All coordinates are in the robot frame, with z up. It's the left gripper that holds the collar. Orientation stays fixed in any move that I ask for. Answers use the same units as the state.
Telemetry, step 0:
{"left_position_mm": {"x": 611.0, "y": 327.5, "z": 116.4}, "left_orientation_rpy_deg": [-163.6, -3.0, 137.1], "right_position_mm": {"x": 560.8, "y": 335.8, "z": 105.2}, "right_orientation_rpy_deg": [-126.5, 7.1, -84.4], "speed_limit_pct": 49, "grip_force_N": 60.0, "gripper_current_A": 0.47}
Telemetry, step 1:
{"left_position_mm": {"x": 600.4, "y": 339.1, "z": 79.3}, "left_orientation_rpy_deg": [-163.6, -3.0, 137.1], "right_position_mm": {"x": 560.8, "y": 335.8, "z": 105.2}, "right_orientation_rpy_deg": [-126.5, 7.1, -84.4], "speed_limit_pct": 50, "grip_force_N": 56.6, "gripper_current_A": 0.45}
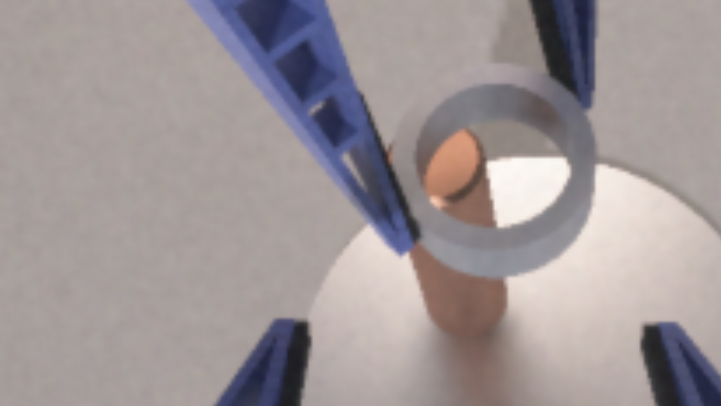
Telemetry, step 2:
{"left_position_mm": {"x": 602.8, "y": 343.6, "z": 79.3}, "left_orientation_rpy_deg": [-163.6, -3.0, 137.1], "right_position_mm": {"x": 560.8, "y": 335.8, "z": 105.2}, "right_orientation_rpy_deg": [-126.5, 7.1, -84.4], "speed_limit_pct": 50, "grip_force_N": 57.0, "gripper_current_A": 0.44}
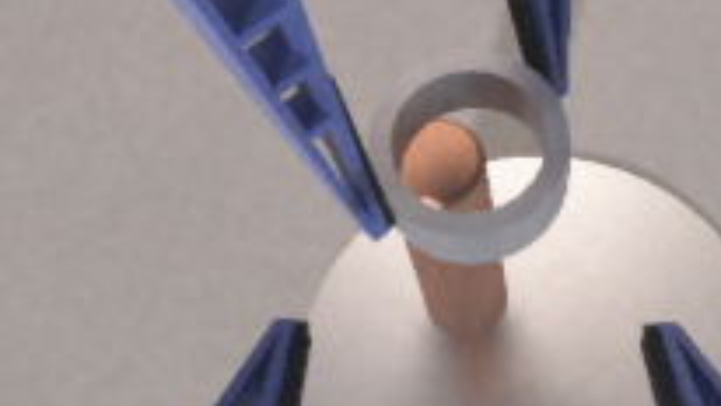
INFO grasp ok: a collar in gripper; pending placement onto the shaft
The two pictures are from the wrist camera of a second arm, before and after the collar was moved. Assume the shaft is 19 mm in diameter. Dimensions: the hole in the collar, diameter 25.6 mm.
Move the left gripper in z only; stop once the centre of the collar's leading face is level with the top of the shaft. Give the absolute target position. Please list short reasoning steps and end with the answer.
Now at {"x": 602.8, "y": 343.6, "z": 79.3}
Move by {"x": 0.0, "y": 0.0, "z": -7.5}
x: 602.8 + 0.0 = 602.8
y: 343.6 + 0.0 = 343.6
z: 79.3 - 7.5 = 71.8
=> {"x": 602.8, "y": 343.6, "z": 71.8}
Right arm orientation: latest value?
[-126.5, 7.1, -84.4]
